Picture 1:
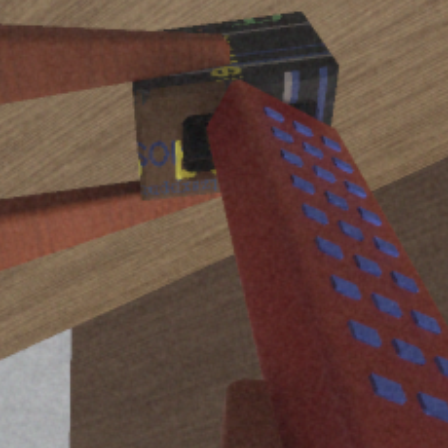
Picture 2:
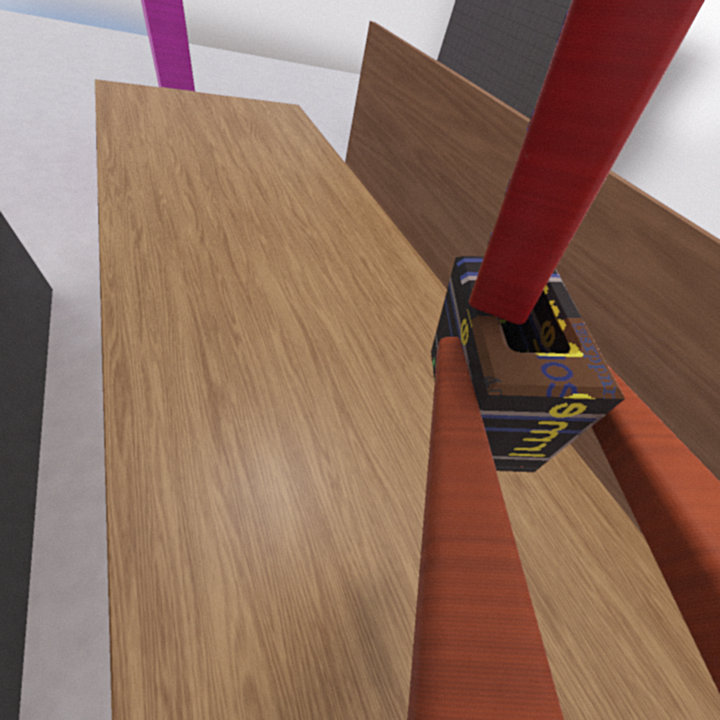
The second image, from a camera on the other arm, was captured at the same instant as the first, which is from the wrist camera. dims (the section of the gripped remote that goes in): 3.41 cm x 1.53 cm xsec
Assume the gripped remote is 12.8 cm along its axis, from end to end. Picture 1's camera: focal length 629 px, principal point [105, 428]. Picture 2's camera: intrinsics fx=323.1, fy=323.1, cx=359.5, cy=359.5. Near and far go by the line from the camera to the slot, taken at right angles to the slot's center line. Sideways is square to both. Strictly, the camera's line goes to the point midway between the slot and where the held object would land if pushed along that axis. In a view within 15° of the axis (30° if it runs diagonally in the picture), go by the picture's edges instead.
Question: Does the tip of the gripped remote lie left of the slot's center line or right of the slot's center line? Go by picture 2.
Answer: left
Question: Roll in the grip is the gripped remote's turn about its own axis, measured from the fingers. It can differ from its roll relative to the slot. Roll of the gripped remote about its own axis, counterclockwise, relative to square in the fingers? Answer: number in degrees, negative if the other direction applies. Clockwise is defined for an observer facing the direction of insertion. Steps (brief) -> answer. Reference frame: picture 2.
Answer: Across its leading end, its midline runs from [489, 275] to [535, 291]
Square in the fingers, that would run from [488, 280] to [536, 285]
So it's rolled about 23° clockwise
Final answer: -23
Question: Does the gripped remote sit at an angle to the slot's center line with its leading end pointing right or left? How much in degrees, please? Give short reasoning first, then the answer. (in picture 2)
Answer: Leading end at [512, 282]
50 mm back along its center line: [619, 47]
If it were straight, that would be at [619, 47]
The difference has a component of 0.0 px right
At about 6.55 px/mm, that's 0.0 / 6.55 = 0.0 mm
Its rear end leans asin(0.0 / 50) = 0° that way
Final answer: 0°
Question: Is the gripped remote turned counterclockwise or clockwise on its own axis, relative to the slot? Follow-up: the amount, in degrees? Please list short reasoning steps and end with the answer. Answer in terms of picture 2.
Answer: Across its leading end, its midline runs from [489, 275] to [535, 291]
Matched to the slot, that would run from [488, 282] to [535, 283]
So it's rolled about 31° clockwise
Final answer: clockwise, 31°
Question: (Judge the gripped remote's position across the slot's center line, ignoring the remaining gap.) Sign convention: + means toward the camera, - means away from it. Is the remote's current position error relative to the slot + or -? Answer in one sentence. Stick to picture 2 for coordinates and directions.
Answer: The error is -.
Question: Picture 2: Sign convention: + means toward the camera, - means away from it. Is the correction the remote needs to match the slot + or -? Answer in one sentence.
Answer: The correction is +.
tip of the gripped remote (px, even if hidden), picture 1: [272, 131]
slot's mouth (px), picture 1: [246, 141]
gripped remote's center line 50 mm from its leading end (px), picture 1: [309, 225]
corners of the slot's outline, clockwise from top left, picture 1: [182, 119], [313, 103], [307, 162], [183, 176]
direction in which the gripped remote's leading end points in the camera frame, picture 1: [0.02, -0.73, 0.68]
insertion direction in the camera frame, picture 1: [0.02, -0.73, 0.68]
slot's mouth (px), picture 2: [525, 301]
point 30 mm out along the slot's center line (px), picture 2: [582, 193]
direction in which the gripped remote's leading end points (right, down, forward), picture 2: [0.01, 0.61, 0.79]
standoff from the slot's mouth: 1.3 mm
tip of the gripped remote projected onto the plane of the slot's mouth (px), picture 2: [510, 286]
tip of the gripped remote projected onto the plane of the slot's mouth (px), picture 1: [271, 129]
